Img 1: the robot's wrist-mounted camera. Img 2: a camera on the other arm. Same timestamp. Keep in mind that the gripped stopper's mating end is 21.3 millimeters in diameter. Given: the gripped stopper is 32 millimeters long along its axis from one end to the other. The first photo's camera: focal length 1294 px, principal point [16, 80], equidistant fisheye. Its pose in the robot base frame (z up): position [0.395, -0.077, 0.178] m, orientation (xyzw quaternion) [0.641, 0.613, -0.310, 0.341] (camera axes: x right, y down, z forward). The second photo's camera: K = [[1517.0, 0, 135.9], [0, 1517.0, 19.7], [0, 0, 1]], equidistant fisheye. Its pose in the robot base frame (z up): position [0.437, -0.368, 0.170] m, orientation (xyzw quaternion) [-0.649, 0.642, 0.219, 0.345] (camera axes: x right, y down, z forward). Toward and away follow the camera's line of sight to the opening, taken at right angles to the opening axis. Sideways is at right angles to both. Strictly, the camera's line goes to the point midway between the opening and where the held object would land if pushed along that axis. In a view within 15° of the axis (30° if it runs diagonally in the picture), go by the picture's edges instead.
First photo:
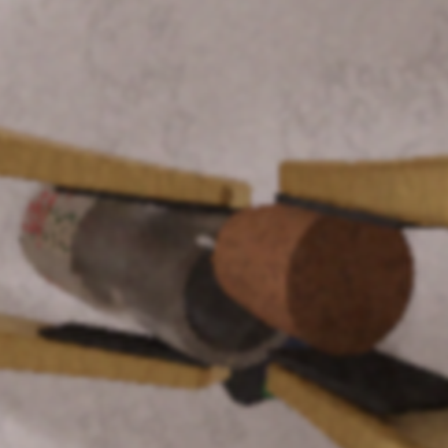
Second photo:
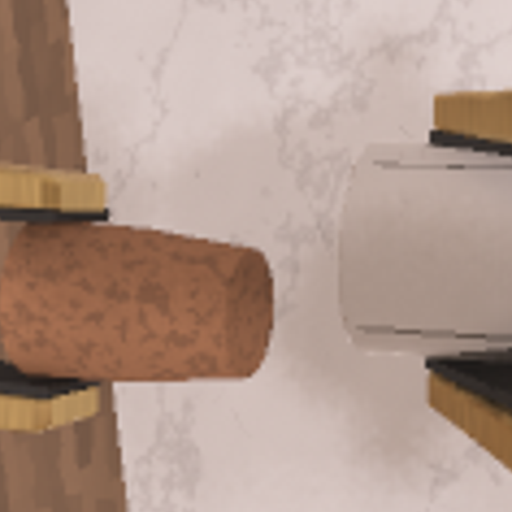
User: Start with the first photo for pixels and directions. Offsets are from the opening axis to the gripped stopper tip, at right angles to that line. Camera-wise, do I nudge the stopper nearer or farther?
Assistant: farther
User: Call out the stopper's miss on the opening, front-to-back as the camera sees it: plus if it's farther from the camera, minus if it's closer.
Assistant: -6.3 mm
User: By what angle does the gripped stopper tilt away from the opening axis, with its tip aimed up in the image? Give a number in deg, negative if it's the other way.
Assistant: -1
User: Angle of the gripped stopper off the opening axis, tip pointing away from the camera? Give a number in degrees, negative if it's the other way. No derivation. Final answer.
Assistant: 0
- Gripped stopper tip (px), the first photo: [259, 254]
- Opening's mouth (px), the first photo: [238, 295]
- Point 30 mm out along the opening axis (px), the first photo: [313, 324]
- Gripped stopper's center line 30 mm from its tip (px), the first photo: [344, 278]
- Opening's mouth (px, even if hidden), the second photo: [370, 246]
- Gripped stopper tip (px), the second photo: [250, 313]
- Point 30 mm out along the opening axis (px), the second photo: [163, 234]
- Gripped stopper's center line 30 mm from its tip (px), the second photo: [53, 297]
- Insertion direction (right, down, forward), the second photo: [0.90, 0.00, -0.44]
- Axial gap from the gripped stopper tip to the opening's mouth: 15.2 mm
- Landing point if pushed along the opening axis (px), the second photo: [359, 322]
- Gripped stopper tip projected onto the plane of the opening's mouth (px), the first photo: [224, 243]
